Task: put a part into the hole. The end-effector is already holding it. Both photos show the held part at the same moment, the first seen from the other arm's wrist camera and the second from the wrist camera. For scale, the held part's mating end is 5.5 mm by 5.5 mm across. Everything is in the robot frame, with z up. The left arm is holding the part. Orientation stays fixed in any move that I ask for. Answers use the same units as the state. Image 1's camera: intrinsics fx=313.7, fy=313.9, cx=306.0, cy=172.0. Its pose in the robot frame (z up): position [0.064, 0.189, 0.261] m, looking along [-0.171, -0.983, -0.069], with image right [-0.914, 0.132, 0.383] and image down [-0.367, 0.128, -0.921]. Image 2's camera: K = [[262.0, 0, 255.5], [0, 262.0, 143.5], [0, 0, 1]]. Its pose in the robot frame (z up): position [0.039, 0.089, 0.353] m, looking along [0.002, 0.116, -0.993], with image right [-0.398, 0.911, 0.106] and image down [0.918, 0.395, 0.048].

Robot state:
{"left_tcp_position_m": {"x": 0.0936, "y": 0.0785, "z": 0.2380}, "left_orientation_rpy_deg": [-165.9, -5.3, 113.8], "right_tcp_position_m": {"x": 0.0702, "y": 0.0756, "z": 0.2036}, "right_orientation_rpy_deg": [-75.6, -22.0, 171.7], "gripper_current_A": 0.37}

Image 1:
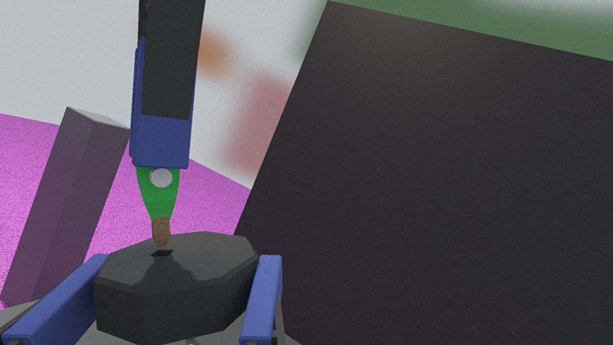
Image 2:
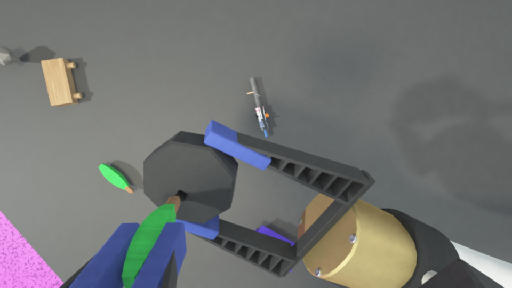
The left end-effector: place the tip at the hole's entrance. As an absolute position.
{"x": 0.0924, "y": 0.0803, "z": 0.2364}
